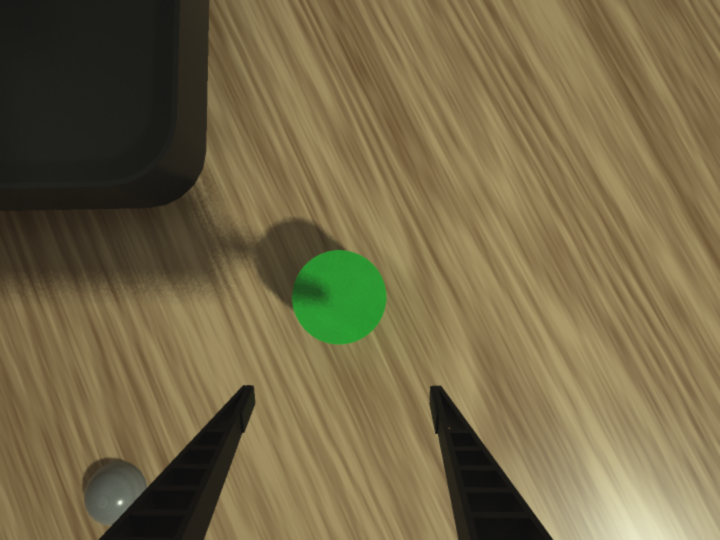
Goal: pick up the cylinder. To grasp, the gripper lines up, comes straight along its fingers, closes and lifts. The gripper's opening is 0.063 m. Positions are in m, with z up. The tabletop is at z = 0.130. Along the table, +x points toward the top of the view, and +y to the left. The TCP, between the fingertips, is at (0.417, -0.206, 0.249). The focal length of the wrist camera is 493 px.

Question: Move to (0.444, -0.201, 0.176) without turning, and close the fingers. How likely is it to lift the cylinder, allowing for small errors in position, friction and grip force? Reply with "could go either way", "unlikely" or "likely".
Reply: unlikely

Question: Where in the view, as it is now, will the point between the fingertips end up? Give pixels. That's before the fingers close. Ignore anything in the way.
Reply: (340, 320)

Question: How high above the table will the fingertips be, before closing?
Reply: 0.046 m
